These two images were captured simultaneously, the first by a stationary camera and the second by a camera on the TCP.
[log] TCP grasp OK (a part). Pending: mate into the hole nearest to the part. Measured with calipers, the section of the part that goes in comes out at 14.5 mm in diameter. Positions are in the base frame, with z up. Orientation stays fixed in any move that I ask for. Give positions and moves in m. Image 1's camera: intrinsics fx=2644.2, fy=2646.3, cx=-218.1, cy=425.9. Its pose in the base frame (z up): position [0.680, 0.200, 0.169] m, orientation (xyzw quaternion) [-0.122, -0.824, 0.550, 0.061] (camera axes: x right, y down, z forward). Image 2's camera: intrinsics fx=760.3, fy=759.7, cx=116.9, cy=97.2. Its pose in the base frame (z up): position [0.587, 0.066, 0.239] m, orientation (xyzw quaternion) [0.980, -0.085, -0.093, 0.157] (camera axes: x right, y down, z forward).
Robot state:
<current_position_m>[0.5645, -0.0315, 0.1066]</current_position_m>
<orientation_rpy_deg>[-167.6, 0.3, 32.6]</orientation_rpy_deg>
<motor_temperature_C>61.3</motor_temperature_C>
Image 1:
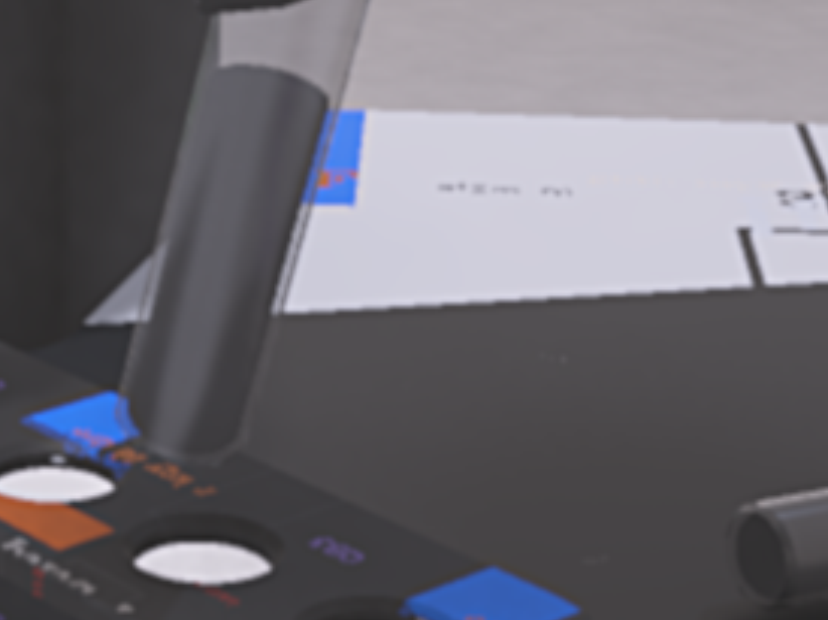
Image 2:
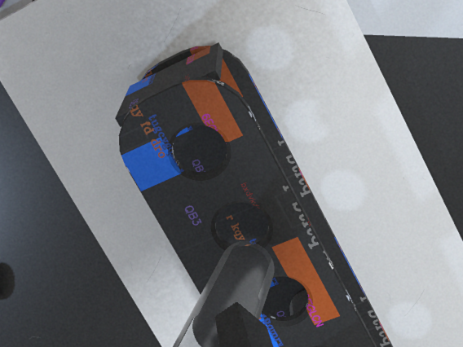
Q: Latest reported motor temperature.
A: 61.3 C
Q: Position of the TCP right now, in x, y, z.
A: [0.5645, -0.0315, 0.1066]
